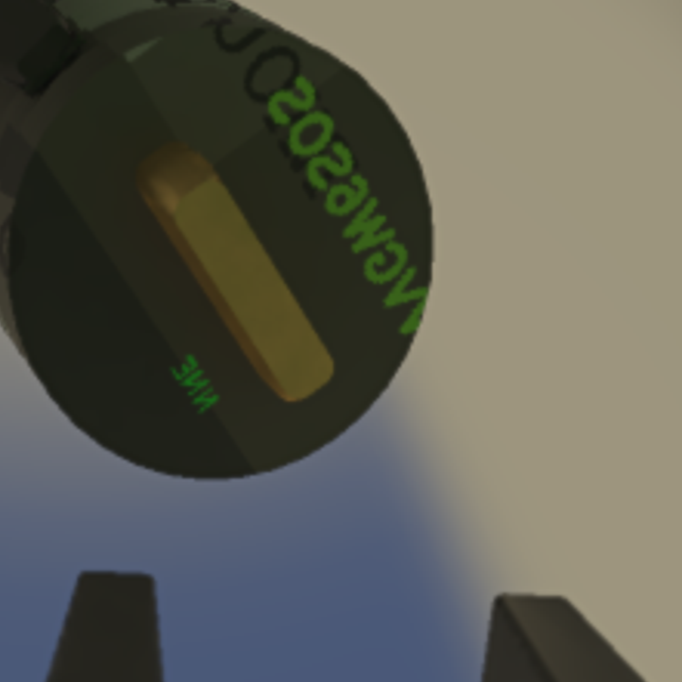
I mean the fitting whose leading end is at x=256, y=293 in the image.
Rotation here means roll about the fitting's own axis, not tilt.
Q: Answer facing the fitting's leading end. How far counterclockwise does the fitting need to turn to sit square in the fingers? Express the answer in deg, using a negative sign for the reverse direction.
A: 7.3
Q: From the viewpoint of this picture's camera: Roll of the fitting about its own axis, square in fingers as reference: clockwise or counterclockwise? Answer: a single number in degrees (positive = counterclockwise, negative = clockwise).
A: -7.3
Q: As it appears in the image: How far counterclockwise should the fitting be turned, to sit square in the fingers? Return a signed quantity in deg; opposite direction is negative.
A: 7.3
